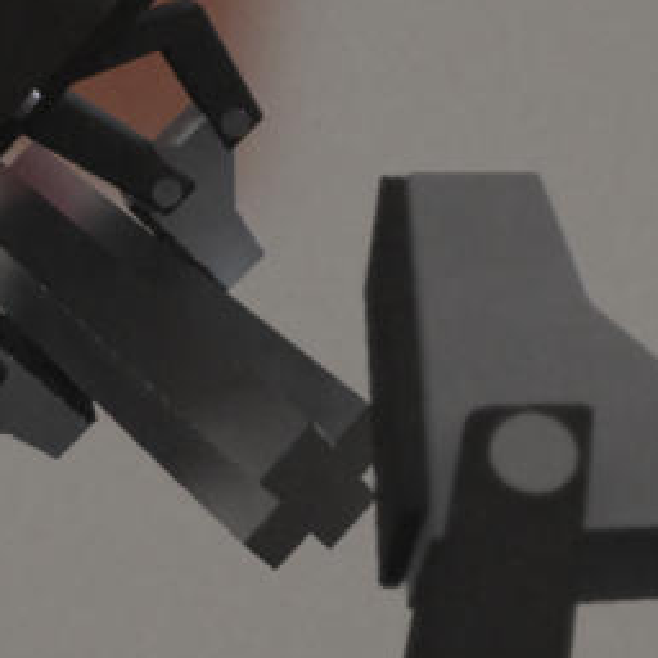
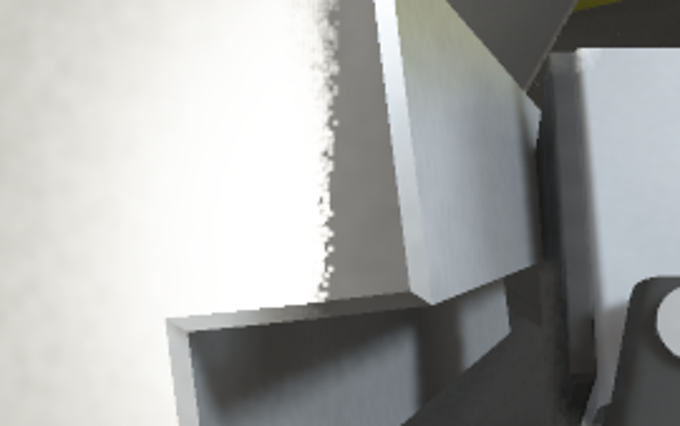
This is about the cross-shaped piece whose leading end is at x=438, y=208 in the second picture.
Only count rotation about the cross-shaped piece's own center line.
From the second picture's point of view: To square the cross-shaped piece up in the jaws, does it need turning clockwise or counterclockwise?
Clockwise
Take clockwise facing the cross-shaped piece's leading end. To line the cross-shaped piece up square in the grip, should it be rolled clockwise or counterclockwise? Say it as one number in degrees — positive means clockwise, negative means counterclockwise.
-7
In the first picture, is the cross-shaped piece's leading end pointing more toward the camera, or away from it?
Toward
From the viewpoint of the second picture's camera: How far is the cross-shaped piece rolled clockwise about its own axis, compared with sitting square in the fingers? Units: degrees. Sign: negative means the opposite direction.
-7
